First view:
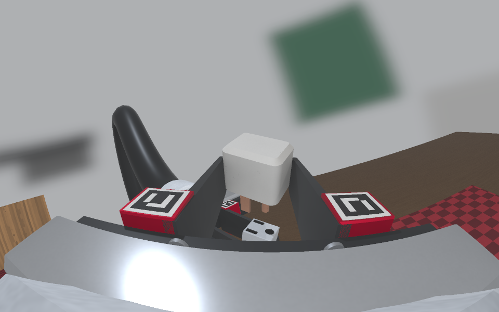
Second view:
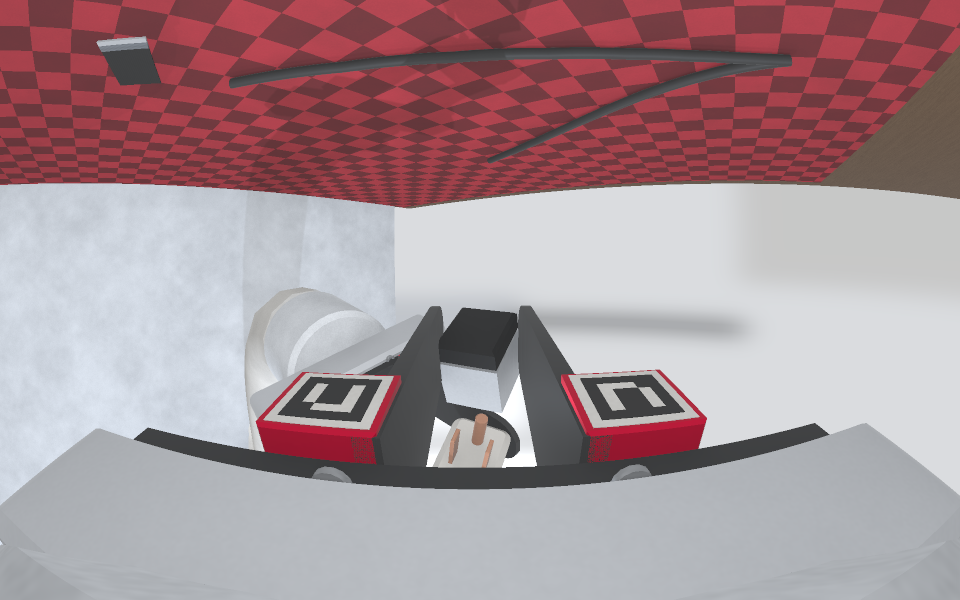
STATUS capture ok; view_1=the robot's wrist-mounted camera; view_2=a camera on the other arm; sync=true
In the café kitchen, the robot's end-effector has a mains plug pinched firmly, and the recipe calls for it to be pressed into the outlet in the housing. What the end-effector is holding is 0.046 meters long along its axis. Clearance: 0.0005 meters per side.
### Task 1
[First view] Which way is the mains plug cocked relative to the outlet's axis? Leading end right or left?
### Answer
right
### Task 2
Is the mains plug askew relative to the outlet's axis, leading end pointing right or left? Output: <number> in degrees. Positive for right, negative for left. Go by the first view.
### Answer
5
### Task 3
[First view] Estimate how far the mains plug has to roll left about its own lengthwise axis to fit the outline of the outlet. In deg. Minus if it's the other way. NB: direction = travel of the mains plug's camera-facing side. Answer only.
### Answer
-3
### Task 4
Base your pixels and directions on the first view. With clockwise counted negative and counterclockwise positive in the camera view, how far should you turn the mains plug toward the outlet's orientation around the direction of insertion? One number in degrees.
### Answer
+3°
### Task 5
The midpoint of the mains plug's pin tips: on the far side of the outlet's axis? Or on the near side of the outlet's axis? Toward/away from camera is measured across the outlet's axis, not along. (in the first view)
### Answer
near side
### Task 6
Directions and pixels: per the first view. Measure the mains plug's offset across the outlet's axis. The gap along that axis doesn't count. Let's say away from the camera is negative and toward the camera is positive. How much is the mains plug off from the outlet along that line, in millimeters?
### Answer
+2 mm
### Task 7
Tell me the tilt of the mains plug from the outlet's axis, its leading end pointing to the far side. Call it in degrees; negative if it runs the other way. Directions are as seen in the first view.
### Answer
13
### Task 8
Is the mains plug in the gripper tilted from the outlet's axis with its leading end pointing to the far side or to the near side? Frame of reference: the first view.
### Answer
far side
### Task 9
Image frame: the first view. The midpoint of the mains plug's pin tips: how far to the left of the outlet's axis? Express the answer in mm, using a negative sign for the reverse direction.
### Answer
6
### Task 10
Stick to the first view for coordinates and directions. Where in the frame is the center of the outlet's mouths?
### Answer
[261, 228]
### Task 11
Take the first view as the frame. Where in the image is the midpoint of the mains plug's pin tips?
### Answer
[257, 207]
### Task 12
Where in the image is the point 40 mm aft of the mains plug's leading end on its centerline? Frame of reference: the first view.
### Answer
[258, 154]
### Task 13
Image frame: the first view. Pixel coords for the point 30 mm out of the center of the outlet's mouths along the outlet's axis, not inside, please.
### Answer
[268, 192]
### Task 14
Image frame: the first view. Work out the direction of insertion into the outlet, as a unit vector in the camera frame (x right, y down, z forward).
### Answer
[-0.11, 0.95, 0.30]
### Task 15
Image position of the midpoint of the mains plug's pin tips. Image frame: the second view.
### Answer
[477, 429]
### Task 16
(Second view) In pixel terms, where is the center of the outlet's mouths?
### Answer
[485, 385]
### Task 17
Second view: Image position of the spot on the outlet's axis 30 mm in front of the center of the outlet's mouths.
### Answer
[494, 440]
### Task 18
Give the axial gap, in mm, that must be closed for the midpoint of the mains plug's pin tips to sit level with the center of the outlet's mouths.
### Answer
19 mm
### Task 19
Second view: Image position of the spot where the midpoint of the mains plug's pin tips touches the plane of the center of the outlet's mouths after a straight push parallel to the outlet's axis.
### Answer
[469, 393]
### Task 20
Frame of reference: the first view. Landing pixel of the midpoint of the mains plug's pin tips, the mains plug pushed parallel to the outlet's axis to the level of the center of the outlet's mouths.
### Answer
[253, 229]
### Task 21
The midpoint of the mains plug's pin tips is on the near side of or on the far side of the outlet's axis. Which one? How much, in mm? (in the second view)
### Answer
near side, 2 mm
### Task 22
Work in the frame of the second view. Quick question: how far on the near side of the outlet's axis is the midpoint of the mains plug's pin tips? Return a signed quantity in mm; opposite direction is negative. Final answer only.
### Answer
2
